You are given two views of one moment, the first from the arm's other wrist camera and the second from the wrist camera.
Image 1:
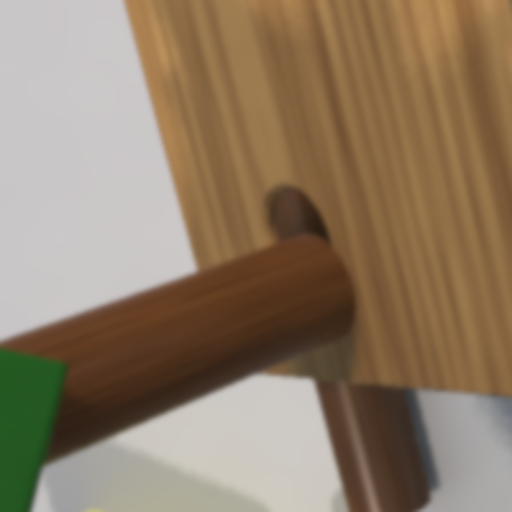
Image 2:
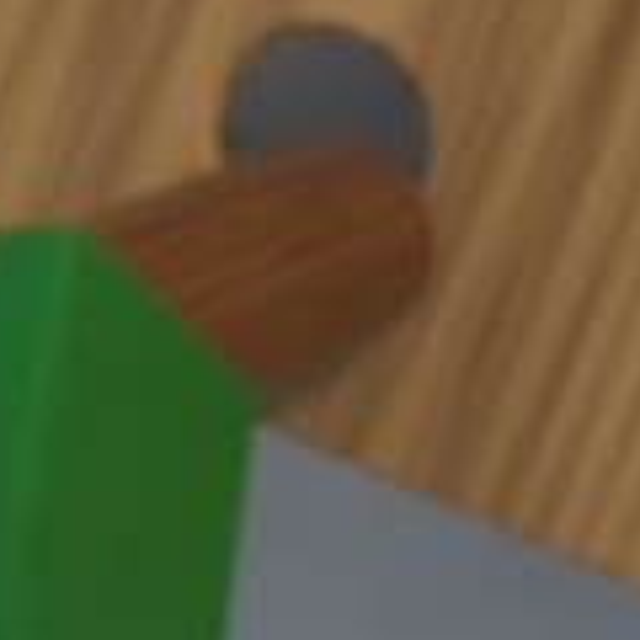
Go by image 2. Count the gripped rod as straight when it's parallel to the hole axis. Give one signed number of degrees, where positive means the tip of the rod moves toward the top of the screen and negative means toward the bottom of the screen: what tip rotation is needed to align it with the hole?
-2

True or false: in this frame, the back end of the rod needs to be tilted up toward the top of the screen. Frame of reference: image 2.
True

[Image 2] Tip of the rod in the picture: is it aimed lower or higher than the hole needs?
higher

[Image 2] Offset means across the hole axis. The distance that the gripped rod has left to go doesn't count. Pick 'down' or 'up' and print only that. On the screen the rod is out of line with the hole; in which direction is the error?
down

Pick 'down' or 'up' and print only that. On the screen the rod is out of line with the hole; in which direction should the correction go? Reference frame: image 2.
up
